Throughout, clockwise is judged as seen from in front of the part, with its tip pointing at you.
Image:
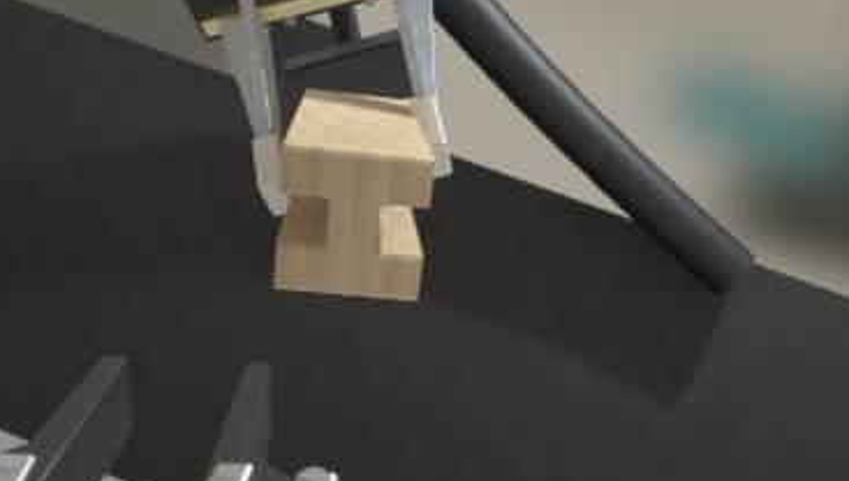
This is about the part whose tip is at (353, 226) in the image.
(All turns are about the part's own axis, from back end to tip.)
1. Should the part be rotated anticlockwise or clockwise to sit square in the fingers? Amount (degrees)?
anticlockwise, 21 degrees

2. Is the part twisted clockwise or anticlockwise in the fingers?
clockwise
